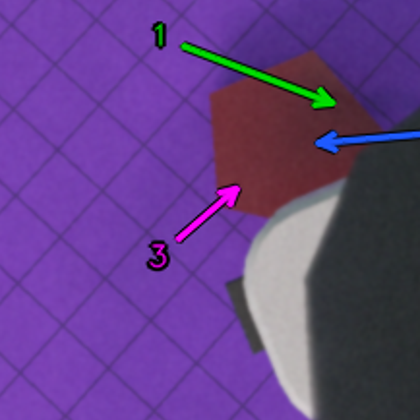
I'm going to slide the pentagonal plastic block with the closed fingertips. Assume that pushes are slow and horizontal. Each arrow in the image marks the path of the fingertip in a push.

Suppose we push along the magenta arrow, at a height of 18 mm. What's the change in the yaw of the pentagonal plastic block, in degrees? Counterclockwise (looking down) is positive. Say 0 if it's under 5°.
0
